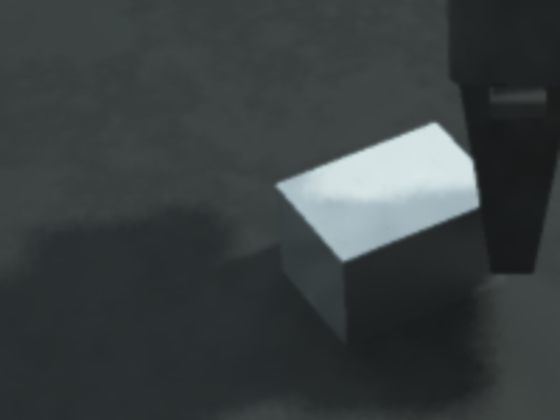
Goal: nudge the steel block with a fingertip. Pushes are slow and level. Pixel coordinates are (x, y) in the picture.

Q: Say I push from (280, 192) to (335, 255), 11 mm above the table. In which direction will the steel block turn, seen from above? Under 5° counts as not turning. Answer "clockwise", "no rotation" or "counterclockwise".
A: counterclockwise
